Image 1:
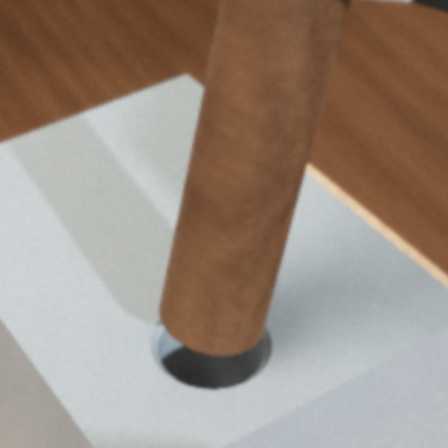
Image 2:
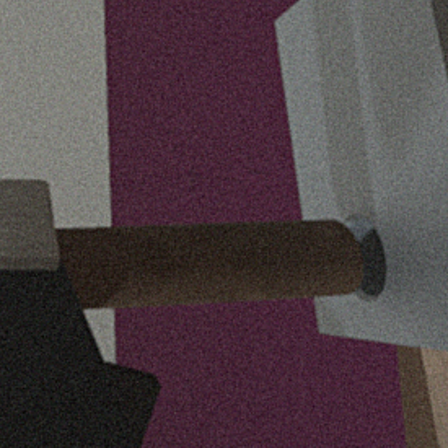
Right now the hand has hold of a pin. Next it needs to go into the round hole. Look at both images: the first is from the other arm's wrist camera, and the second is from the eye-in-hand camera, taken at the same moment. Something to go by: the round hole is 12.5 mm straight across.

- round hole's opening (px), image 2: [361, 256]
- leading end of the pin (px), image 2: [336, 256]
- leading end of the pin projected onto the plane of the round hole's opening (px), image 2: [361, 256]
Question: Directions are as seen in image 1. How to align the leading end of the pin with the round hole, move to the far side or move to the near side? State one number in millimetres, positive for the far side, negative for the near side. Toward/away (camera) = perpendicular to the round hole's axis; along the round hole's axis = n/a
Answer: 0
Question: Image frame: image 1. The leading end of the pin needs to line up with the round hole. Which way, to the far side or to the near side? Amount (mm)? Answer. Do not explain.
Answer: 0 mm
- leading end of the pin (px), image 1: [211, 317]
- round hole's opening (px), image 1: [210, 343]
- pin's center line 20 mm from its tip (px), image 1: [244, 176]
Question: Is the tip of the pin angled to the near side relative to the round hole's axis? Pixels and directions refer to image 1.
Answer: yes
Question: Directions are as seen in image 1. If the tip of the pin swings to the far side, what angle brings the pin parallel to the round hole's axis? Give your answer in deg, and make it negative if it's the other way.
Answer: 4
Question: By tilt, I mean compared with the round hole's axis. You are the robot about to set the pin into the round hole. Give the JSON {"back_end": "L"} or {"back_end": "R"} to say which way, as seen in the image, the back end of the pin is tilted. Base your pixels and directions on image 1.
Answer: {"back_end": "R"}
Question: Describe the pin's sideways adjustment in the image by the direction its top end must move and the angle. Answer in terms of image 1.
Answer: Left, 10°
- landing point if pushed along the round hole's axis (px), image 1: [211, 342]
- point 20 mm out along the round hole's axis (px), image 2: [241, 256]
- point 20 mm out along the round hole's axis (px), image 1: [211, 211]
